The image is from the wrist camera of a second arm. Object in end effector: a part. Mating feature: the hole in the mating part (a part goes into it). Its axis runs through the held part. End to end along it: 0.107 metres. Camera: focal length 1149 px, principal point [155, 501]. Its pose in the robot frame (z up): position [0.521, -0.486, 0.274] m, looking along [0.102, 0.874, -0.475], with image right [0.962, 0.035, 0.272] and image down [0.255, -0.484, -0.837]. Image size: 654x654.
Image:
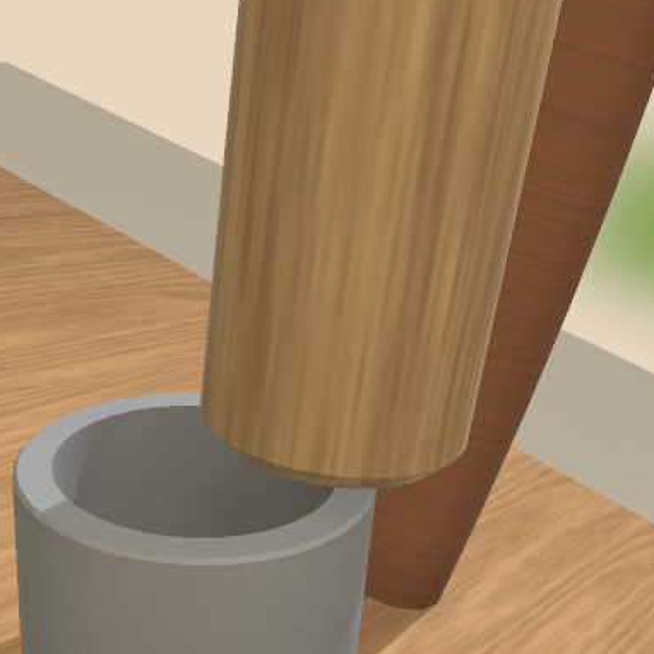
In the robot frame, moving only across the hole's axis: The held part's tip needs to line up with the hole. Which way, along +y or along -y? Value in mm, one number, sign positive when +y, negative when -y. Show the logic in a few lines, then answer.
Move right ≈ -12.3 mm, along [0.96, -0.08, 0.26]
Move to the far side ≈ -2.5 mm, along [0.07, 1.00, 0.02]
y: -12.3 × -0.08 + -2.5 × 1.0 = -1.5 mm
=> -1.5

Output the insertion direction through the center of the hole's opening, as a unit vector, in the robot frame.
[0.26, 0.00, -0.97]

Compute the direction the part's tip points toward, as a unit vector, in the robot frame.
[0.20, -0.03, -0.98]

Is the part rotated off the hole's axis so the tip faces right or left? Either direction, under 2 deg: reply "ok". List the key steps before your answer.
Tip at [329, 439]
30 mm back along its center line: [381, 99]
If it were straight, that would be at [362, 100]
The difference has a component of 19.4 px right
At about 12.61 px/mm, that's 19.4 / 12.61 = 1.5 mm
Its tail end leans asin(1.5 / 30) = 3° that way, so its tip points left
=> left

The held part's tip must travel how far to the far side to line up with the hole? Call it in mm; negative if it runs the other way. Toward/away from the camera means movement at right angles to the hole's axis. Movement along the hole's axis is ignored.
-2.5

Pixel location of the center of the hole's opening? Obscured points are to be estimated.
[194, 464]

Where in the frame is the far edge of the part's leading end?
[326, 398]

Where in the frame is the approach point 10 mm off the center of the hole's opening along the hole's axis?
[197, 364]

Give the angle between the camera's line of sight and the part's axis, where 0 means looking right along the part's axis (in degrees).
67

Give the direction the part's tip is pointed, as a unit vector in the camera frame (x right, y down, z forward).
[-0.07, 0.89, 0.46]

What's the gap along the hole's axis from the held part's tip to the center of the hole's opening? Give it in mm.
2.3 mm

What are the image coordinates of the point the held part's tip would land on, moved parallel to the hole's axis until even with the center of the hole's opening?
[327, 461]

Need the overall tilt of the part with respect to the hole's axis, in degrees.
4
